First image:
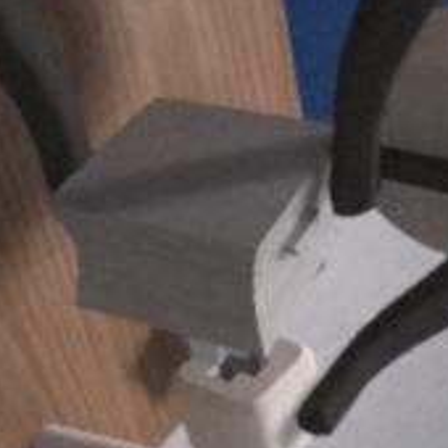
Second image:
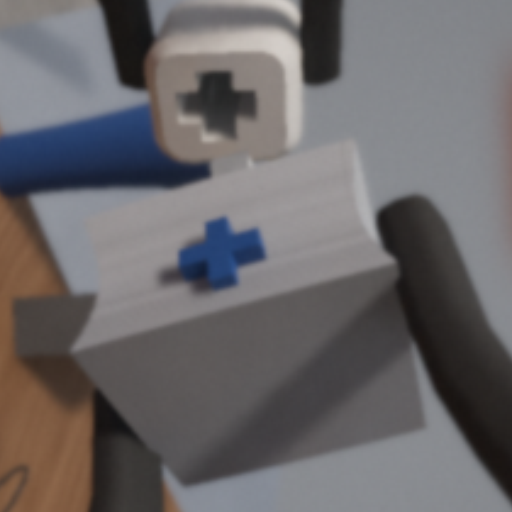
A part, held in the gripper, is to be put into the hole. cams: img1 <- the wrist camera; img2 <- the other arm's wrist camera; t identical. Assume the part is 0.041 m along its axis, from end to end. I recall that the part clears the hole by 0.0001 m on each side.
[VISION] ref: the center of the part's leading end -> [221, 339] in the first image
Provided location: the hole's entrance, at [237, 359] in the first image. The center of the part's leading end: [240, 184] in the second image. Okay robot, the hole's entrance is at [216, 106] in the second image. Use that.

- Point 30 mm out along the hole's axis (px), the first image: [212, 238]
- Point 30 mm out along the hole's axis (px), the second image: [192, 214]
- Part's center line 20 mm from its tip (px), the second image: [252, 272]
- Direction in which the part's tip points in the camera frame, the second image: [-0.16, -0.77, 0.62]
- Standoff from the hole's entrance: 12.4 mm
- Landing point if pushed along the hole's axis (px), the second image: [246, 144]
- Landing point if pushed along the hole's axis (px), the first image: [232, 387]
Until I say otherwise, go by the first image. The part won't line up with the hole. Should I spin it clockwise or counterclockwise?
Spin it 13° clockwise.
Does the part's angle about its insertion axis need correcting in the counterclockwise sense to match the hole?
No.
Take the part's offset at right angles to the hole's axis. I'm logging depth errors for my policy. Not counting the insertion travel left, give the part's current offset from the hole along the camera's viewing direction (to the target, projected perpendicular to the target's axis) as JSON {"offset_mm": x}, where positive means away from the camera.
{"offset_mm": -8.6}
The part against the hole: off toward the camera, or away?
toward the camera
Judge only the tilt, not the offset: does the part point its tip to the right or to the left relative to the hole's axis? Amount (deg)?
Left, 4°
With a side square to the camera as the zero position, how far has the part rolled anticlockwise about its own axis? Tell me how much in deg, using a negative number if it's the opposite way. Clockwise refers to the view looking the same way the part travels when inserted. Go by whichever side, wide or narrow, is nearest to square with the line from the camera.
-31
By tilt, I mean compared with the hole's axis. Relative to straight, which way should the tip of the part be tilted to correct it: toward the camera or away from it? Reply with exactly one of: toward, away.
toward
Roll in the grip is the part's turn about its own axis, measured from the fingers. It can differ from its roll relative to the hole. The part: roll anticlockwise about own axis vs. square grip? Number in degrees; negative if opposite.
-22
